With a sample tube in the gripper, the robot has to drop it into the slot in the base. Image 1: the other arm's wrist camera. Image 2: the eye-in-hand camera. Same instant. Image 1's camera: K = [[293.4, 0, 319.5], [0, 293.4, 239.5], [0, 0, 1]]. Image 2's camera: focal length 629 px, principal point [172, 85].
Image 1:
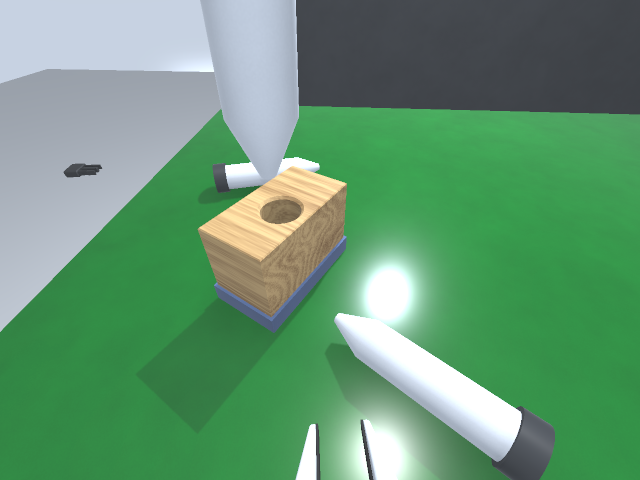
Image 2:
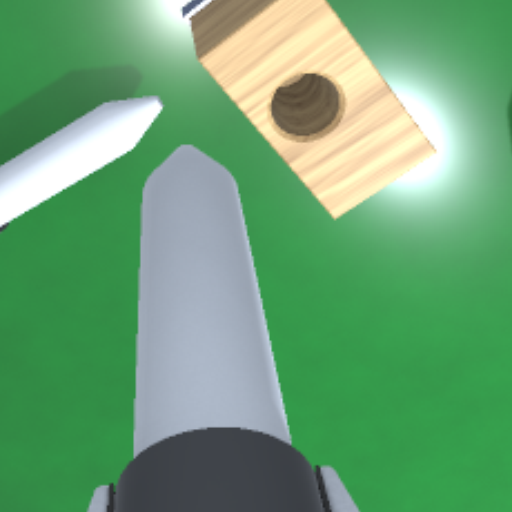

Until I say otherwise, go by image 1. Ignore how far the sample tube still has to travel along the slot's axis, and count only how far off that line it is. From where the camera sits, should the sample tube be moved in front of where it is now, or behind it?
behind
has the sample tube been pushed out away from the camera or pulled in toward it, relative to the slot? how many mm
pulled in toward the camera, 55 mm
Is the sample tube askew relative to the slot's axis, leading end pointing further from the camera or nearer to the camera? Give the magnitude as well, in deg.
0°
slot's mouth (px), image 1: [280, 208]
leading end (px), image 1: [268, 175]
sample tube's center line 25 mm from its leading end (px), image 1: [261, 116]
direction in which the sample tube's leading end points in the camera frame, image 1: [-0.02, 0.74, 0.67]
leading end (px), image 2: [186, 153]
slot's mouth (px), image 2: [306, 107]
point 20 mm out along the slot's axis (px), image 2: [317, 128]
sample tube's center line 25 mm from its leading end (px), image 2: [190, 197]
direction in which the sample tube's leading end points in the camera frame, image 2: [-0.02, -0.41, 0.91]
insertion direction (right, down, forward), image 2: [-0.03, -0.39, 0.92]
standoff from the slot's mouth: 58 mm
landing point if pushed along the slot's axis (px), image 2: [179, 84]
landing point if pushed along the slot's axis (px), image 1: [280, 265]
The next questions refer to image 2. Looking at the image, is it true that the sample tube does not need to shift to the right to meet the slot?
No
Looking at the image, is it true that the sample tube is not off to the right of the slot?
Yes
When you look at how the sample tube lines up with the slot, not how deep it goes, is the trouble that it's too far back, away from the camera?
No
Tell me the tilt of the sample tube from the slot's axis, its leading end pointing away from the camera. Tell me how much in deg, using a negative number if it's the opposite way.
-1
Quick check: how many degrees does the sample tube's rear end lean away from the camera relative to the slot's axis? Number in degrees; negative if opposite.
1
